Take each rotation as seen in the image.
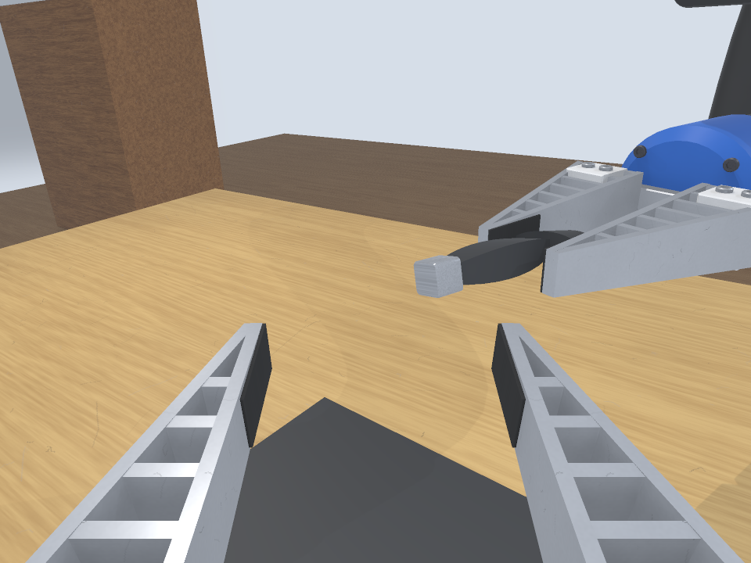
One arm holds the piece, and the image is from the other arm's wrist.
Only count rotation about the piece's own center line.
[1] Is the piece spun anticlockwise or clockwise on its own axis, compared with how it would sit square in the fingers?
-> Anticlockwise
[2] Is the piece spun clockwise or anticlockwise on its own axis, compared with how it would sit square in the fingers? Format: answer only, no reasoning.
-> Anticlockwise
